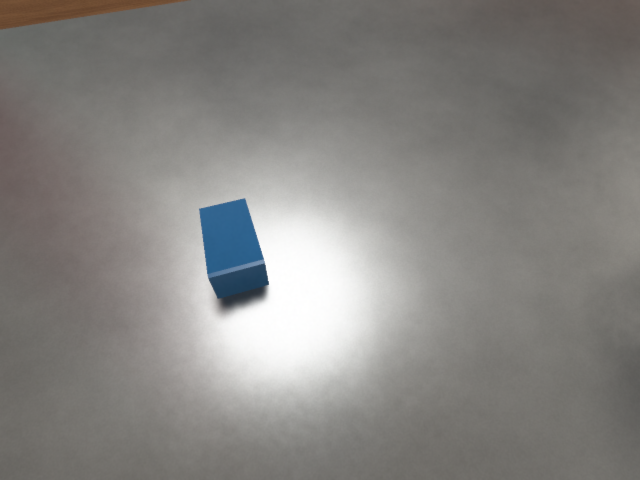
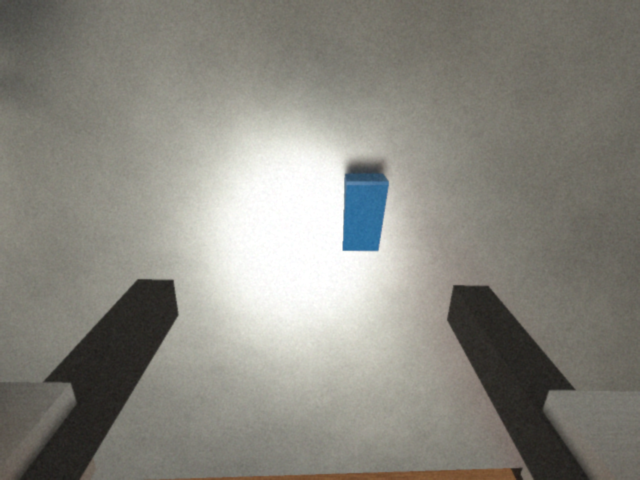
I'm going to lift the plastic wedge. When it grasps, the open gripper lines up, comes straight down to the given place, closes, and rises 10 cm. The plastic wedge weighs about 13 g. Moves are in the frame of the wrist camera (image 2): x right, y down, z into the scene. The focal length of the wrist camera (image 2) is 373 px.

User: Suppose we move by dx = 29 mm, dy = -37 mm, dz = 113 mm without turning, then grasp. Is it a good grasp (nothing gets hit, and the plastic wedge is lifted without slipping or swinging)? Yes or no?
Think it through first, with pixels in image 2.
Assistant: Open fingertips: (297, 206) and (432, 209)
Their height above the table: 10 mm
Way in: clear.
The fingers overlap it by 7 mm from their tips.
Width at the pads: 23 mm
Once gripped, the pads press on it head-on.
Weight: about 13 g
Center of mass: (363, 207), 1 mm horizontally from the middle of where it's gripped
The pads can hold that.
Answer: Yes

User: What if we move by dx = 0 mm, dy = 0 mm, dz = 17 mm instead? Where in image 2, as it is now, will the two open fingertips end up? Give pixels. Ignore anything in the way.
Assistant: (196, 289) and (432, 293)

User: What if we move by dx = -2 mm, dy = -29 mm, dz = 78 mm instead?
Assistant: (231, 216) and (392, 219)
